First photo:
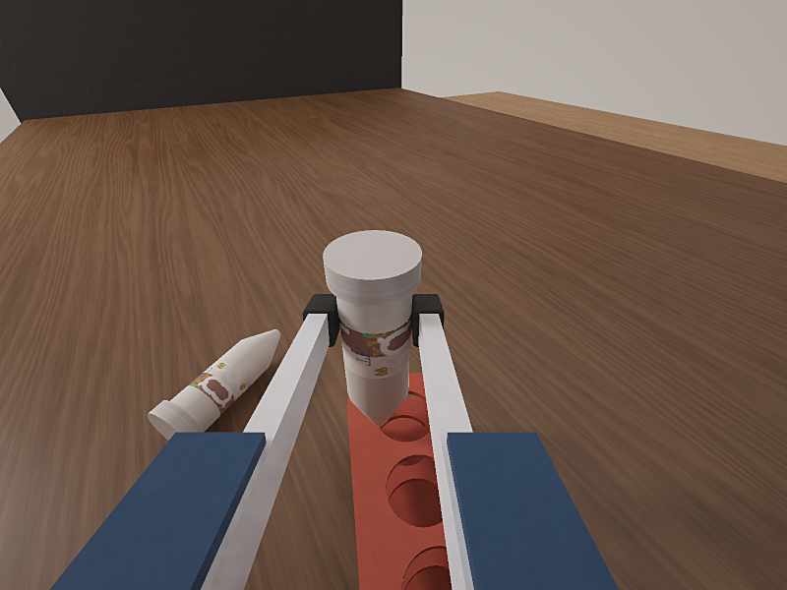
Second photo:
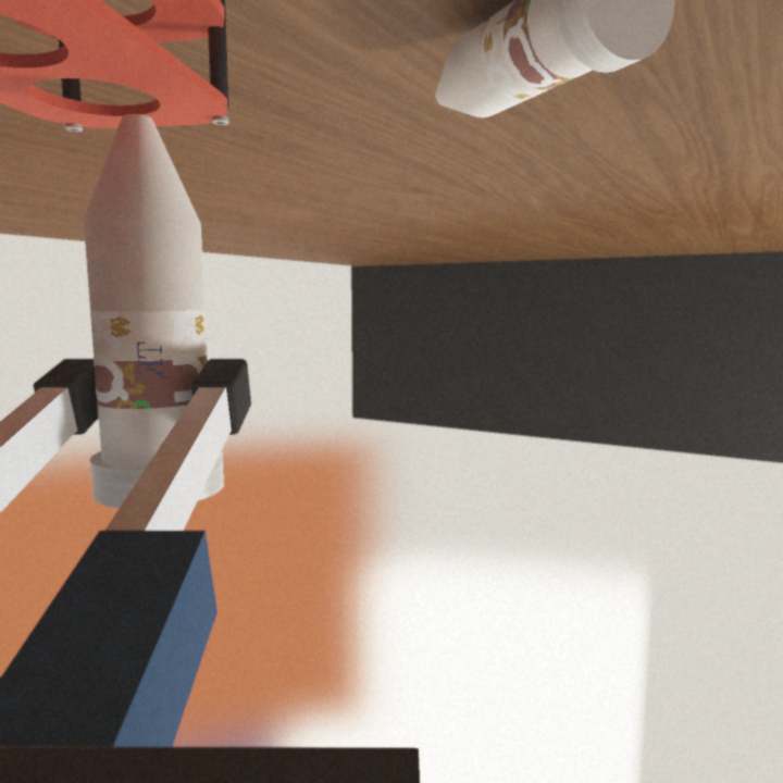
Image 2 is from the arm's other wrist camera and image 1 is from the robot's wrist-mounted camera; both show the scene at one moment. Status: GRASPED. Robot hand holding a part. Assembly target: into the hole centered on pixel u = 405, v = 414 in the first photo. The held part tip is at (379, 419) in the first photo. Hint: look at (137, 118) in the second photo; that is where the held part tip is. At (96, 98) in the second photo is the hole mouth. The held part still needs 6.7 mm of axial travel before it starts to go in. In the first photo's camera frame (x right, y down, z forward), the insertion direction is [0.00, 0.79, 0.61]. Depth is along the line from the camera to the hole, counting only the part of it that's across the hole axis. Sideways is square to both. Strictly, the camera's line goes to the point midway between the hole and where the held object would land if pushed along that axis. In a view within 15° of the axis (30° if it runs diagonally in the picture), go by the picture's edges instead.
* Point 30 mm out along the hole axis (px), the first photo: (406, 377)
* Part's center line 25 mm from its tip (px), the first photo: (378, 386)
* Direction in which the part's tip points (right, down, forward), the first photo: [0.00, 0.80, 0.59]
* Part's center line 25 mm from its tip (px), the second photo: (143, 222)
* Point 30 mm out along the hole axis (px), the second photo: (104, 219)
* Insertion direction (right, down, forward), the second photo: [0.00, -0.99, -0.14]
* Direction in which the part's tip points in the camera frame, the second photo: [0.00, -0.99, -0.16]
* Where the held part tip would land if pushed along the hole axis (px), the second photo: (135, 89)
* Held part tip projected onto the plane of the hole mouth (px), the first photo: (380, 427)
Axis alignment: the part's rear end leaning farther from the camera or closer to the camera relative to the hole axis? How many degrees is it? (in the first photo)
1° farther
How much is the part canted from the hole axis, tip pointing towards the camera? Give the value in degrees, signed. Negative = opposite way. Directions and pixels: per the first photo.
1
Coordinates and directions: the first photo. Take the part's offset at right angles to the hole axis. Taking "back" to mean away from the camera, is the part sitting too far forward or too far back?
too far forward
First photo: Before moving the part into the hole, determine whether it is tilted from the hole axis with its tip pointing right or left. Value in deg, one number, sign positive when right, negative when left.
0
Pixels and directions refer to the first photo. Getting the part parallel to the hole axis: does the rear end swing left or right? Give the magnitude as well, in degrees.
0°
